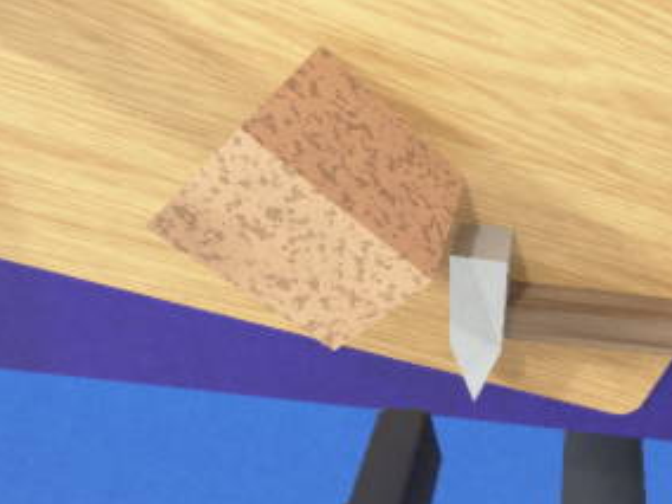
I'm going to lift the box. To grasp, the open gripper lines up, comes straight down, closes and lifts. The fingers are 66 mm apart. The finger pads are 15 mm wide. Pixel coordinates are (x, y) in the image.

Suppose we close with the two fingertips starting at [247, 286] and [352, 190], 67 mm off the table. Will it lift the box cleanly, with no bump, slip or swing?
Yes
